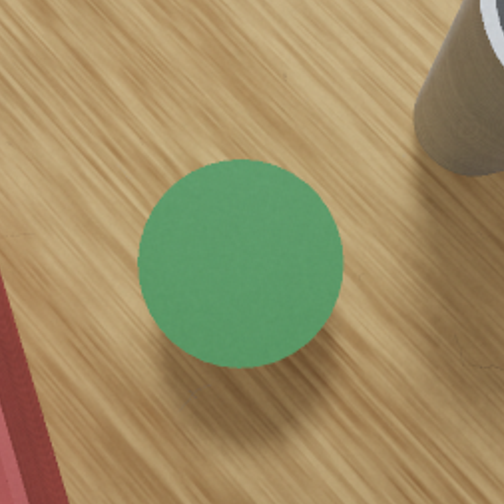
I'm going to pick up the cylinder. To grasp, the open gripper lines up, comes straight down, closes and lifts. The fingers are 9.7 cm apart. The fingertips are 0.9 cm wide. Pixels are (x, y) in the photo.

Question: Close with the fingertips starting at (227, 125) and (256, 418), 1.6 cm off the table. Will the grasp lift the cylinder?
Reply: Yes.
